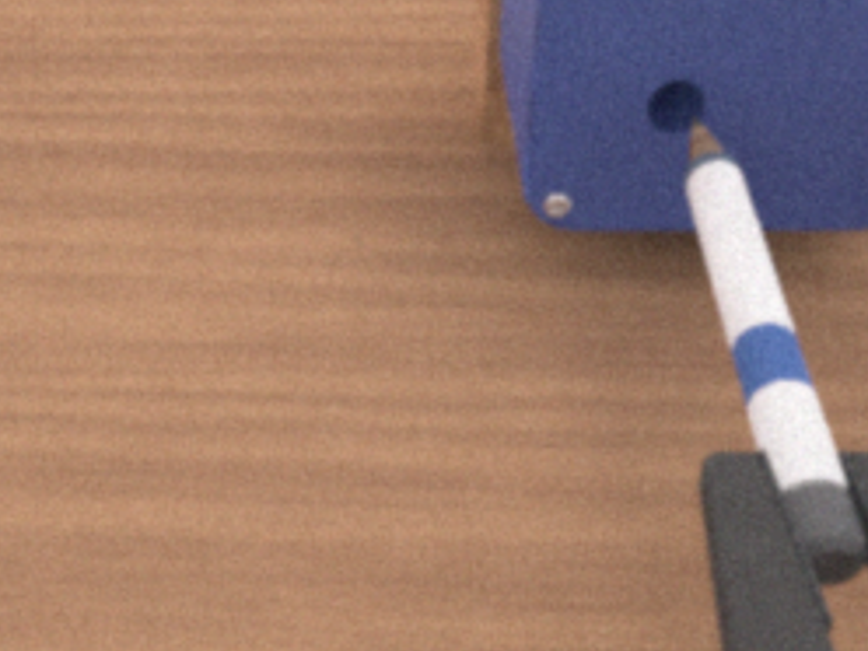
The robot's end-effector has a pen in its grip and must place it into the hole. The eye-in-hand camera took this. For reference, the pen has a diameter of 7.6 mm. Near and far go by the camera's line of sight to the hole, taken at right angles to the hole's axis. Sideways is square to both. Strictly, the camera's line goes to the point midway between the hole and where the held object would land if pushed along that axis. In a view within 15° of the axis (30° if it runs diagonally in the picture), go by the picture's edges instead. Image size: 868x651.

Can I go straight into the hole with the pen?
No. Tilt the pen's back end 3° right, pivoting on its leading end. Shift the pen 1.8 mm left and 3.0 mm towards the camera. Then slide it straight in.
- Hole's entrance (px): (676, 107)
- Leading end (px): (694, 118)
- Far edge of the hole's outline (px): (685, 130)
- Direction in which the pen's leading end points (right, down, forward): [0.03, -0.65, 0.76]
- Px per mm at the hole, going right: 6.9
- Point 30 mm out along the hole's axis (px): (718, 211)
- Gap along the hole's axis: 0.2 mm
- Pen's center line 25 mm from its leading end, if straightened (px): (730, 204)
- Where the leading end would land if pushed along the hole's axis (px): (694, 118)
